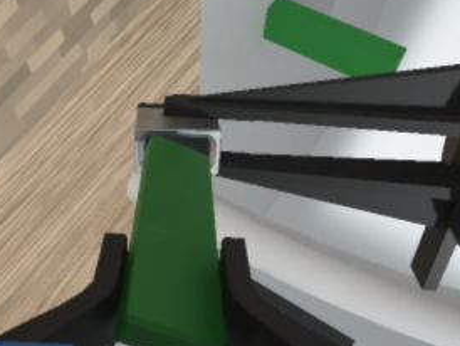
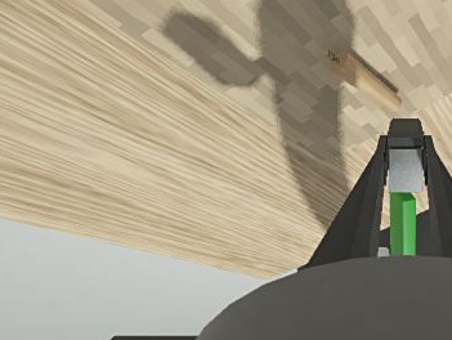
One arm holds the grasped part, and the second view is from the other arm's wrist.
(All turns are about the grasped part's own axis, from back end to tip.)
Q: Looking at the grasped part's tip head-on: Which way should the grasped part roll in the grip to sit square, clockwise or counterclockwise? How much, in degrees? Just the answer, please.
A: 21 degrees clockwise
